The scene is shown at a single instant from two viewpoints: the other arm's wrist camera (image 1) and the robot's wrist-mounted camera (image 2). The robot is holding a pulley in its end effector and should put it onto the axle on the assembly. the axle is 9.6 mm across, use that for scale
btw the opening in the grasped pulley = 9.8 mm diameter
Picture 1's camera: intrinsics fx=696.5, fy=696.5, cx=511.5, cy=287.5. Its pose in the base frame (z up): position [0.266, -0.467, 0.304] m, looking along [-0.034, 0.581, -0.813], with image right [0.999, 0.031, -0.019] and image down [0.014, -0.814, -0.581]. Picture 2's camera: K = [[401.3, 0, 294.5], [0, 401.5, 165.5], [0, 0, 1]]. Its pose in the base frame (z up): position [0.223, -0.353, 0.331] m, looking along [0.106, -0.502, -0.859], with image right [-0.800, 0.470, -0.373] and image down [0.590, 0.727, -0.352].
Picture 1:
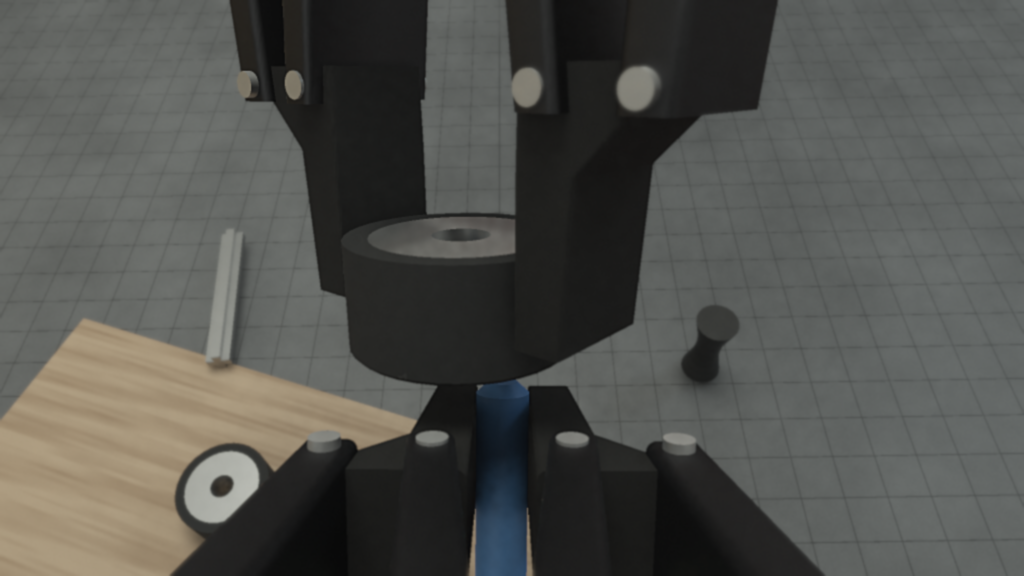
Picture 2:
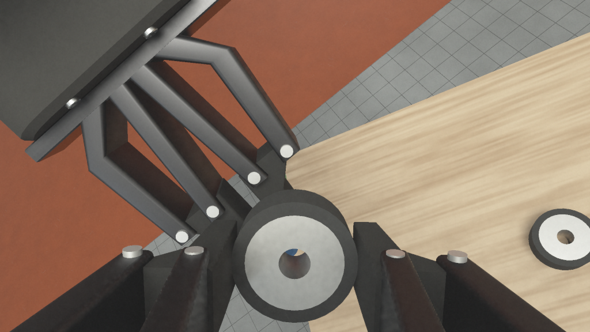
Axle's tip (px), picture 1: [502, 381]
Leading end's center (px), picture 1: [464, 340]
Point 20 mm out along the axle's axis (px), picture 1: [503, 271]
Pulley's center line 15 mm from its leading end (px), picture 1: [461, 257]
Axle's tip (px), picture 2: [286, 250]
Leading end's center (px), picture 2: [294, 242]
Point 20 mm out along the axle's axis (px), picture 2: [291, 282]
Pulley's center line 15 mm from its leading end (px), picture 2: [294, 259]
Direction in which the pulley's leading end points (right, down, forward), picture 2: [0.01, -0.16, 0.99]
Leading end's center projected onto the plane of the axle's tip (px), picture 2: [292, 231]
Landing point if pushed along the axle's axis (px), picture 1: [463, 387]
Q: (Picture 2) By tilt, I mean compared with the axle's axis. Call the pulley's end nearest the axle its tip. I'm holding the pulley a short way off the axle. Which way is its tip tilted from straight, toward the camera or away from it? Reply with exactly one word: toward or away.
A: away
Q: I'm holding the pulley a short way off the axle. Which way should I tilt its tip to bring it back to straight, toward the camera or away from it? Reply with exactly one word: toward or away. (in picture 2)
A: toward
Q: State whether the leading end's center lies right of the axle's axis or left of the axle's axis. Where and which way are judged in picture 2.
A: Right
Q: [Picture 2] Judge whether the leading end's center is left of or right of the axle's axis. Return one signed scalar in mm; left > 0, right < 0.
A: -3.7
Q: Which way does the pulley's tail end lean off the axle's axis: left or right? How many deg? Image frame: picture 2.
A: Left, 5°
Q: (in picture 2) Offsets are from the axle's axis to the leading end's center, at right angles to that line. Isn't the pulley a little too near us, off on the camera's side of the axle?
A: Yes
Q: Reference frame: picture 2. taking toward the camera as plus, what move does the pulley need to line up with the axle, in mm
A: -7.4 mm
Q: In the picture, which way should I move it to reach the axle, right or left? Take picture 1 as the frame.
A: right
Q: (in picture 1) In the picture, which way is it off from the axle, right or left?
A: left
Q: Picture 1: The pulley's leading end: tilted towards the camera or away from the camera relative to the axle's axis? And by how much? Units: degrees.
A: Away, 12°
